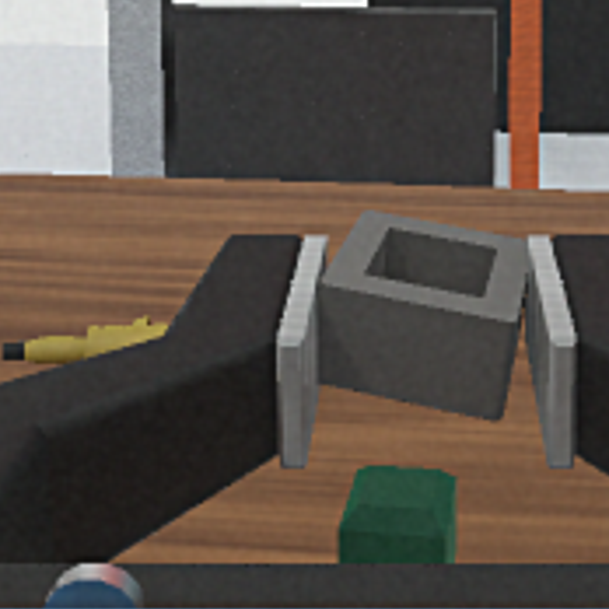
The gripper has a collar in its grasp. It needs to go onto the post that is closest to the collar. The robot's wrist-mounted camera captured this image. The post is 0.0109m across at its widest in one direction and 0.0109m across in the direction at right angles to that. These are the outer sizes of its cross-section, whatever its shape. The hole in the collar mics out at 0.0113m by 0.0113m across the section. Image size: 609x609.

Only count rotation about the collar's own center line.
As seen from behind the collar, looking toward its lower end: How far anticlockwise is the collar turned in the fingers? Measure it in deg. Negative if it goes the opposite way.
-10

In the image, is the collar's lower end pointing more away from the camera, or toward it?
away

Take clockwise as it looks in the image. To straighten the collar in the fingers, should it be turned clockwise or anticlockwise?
anticlockwise

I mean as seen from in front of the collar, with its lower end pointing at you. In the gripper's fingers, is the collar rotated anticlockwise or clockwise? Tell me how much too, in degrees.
anticlockwise, 10 degrees
